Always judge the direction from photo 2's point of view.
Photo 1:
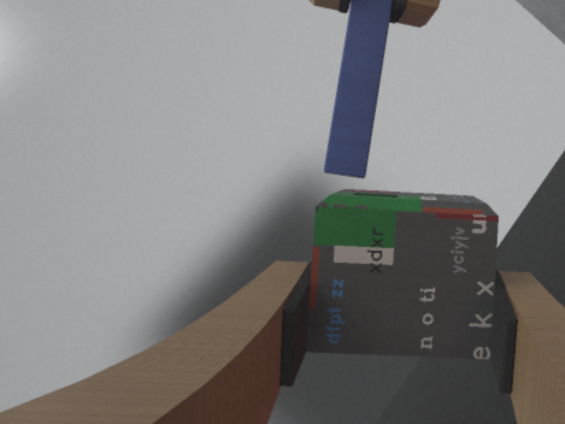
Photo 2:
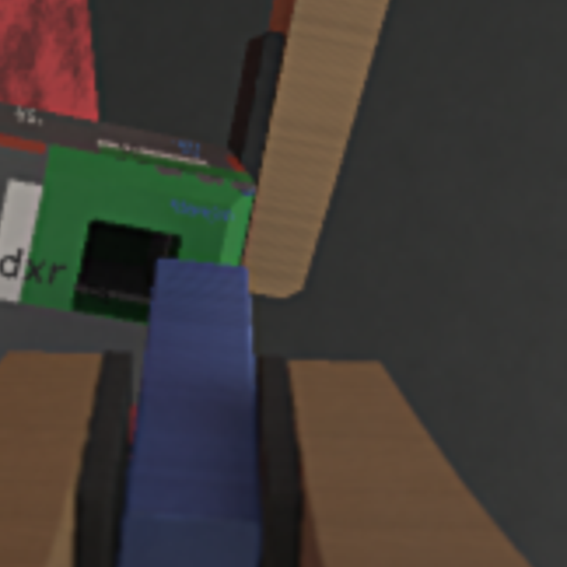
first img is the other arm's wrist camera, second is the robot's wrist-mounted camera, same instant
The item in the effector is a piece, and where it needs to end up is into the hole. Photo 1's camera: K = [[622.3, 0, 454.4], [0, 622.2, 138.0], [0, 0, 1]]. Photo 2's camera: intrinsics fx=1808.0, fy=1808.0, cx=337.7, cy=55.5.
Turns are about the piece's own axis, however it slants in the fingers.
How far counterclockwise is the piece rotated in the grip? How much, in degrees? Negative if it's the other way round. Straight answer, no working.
-4
